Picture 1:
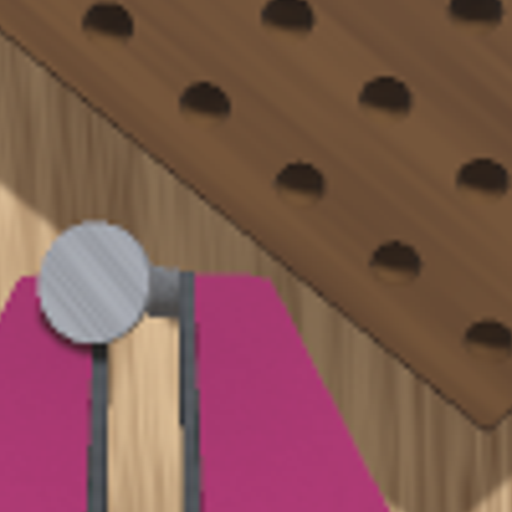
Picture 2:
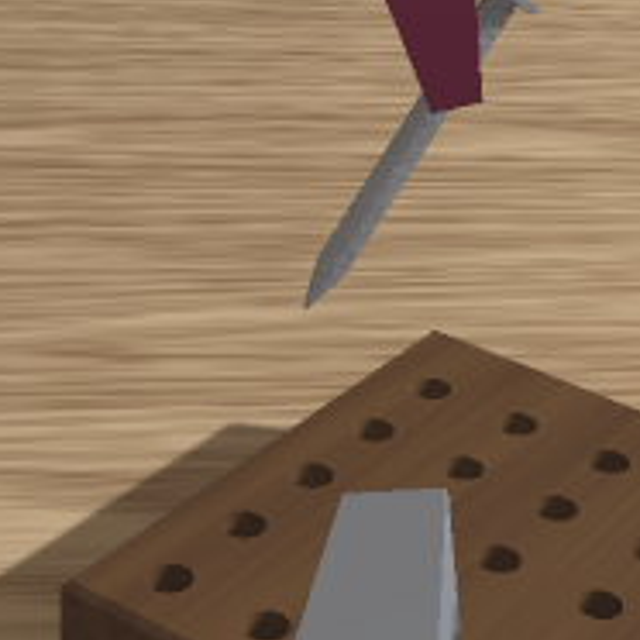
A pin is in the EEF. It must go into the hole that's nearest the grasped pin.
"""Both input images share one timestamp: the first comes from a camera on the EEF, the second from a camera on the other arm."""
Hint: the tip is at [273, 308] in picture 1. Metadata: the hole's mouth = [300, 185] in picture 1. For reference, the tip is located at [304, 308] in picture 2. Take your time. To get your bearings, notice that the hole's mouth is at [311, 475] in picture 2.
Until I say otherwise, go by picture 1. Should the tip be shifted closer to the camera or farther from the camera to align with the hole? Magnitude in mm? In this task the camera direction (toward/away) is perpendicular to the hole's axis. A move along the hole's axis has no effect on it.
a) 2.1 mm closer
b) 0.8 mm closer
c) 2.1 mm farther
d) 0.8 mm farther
a
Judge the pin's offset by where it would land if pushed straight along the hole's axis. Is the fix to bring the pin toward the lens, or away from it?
Toward the lens, 2.1 mm.
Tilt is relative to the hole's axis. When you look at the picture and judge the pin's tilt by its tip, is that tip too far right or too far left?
The tip is too far right.
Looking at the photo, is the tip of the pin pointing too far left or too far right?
It's pointing too far right.
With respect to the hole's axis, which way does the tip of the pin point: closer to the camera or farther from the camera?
Farther
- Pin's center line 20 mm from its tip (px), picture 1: [204, 298]
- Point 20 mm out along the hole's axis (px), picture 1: [287, 275]
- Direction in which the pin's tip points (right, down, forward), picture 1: [0.39, 0.22, 0.89]
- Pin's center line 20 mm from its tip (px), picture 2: [395, 166]
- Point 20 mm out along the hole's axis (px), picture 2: [320, 335]
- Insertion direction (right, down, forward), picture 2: [-0.09, 0.88, 0.47]
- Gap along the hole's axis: 23.0 mm
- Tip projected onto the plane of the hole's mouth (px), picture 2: [294, 470]
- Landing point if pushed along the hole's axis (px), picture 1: [289, 201]
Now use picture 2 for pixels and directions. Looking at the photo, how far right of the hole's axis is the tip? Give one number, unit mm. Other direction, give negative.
-2.1
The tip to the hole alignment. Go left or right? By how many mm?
2.1 mm right
